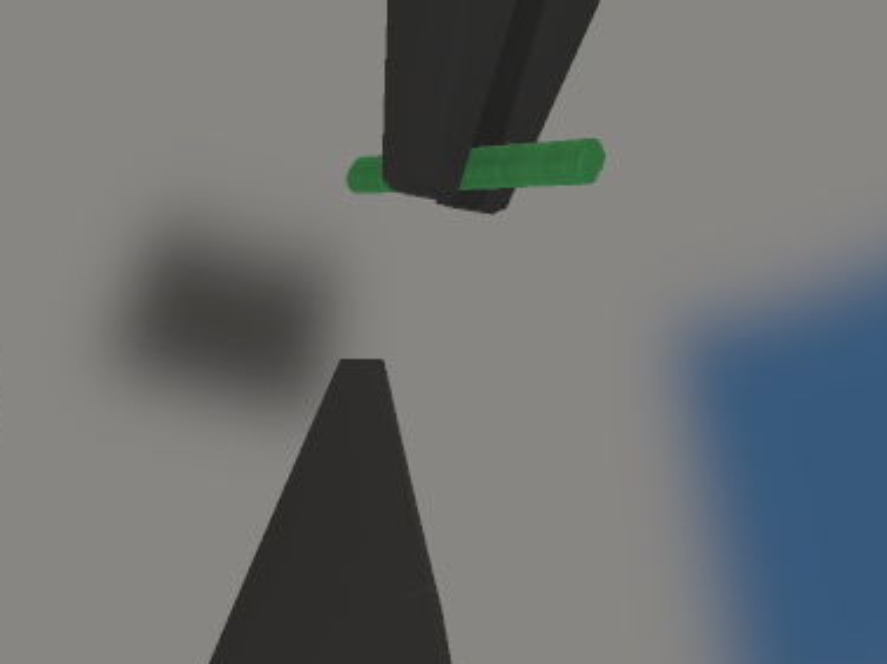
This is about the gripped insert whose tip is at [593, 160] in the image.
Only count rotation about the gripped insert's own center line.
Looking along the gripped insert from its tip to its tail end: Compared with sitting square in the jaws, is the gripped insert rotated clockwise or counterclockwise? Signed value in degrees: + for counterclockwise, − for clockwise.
-28.4
